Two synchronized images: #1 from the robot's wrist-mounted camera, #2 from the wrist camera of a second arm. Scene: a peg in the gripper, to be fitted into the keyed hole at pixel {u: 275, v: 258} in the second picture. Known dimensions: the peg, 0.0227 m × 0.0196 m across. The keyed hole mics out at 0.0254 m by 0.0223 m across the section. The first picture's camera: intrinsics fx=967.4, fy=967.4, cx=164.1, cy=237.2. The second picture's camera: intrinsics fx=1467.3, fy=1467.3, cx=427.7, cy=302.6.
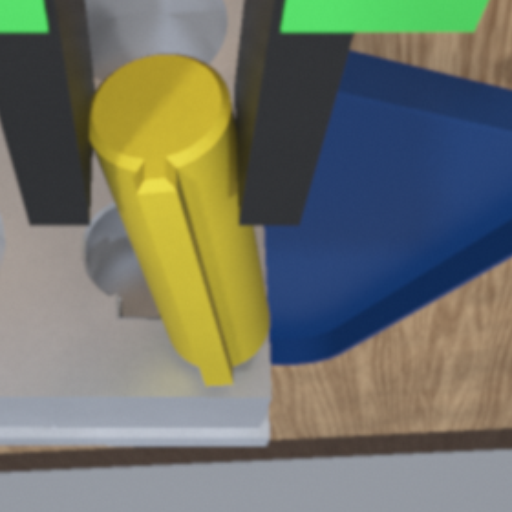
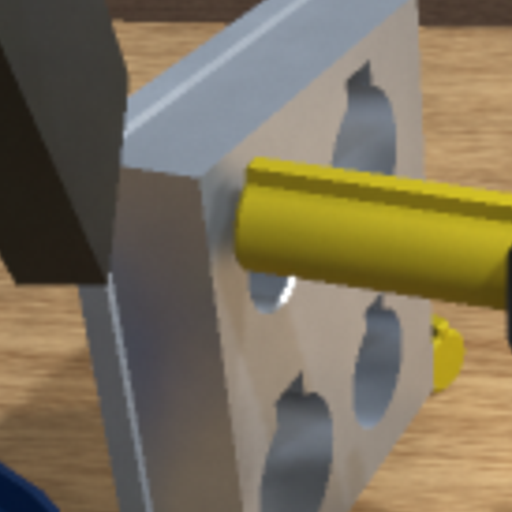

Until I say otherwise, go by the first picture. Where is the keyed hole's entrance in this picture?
(140, 248)

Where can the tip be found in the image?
(218, 324)

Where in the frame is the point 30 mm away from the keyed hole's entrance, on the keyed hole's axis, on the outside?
(139, 176)

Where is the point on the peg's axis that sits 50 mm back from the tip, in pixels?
(176, 177)

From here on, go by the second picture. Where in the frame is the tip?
(246, 220)

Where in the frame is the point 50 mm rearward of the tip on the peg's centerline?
(499, 258)

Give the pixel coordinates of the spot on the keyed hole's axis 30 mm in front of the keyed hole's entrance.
(406, 280)

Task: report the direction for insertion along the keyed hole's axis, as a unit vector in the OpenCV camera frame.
[-0.93, -0.16, 0.34]

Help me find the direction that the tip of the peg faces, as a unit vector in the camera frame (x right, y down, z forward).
[-0.98, -0.15, 0.14]

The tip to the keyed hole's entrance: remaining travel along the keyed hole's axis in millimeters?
3.3 mm

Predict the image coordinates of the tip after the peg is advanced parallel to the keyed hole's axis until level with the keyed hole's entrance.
(232, 217)

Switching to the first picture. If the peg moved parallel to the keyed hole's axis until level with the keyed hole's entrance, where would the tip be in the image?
(217, 329)

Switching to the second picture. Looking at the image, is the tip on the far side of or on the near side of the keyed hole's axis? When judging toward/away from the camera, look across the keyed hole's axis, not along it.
near side

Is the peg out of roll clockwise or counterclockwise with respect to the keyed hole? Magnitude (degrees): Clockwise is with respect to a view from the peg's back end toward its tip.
0°

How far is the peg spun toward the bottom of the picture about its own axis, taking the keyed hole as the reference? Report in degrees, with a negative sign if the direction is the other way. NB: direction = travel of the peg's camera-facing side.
0

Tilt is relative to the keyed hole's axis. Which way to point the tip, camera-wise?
Away from the camera.

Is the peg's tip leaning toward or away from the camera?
It's leaning toward the camera.
